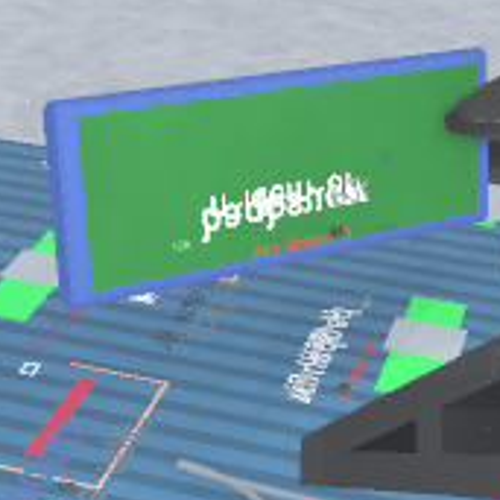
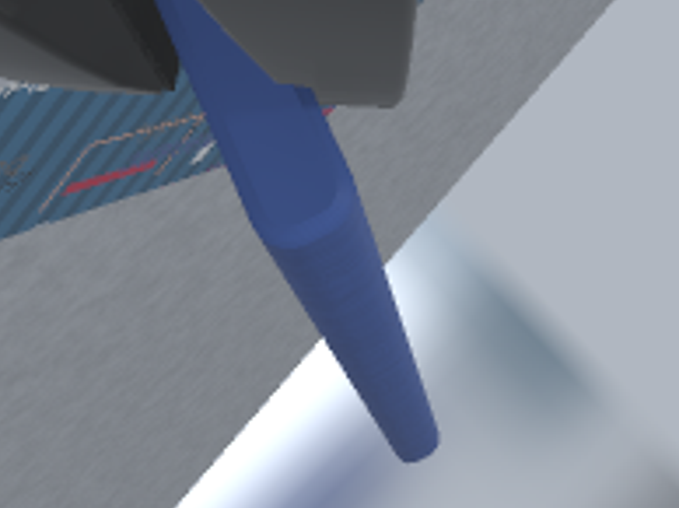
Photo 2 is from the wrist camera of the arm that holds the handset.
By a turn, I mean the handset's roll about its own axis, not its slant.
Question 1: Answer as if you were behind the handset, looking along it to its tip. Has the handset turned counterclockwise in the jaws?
yes
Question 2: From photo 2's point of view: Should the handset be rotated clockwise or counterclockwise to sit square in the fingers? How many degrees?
31.0° clockwise
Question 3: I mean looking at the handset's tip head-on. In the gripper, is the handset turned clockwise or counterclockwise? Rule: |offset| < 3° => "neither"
clockwise
